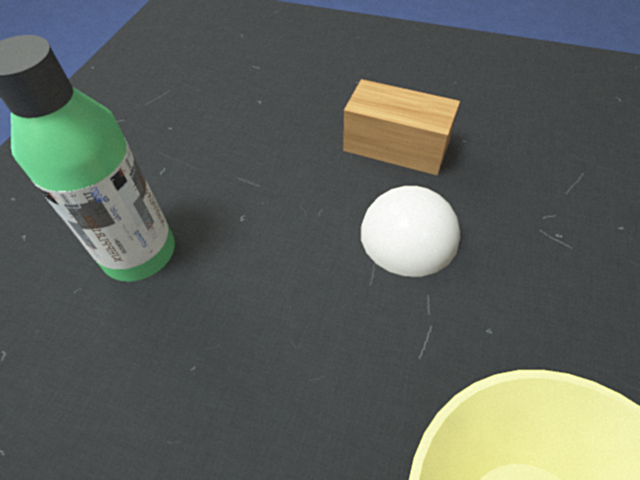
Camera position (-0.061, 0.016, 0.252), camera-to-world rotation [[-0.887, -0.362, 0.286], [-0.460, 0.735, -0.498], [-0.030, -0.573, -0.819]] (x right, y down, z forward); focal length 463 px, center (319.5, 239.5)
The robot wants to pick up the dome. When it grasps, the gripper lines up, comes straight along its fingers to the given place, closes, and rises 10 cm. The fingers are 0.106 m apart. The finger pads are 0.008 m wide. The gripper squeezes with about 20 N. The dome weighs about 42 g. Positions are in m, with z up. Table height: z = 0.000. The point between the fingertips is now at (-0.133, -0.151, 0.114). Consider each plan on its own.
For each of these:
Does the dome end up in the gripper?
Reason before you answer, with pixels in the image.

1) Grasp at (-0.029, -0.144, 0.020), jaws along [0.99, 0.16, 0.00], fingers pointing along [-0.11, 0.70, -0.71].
Open fingertips: (323, 226) and (497, 269)
Their height above the table: 0.020 m
Way in: clear.
The fingers overlap it by 0.019 m from their tips.
They meet a corner or a slope.
That's too steep for friction to hold.
Answer: No.

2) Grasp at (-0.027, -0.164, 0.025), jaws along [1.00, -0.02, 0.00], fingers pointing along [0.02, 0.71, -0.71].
Open fingertips: (340, 188) and (502, 251)
Their height above the table: 0.025 m
Way in: clear.
The fingers overlap it by 0.013 m from their tips.
They meet a corner or a slope.
That's too steep for friction to hold.
Answer: No.
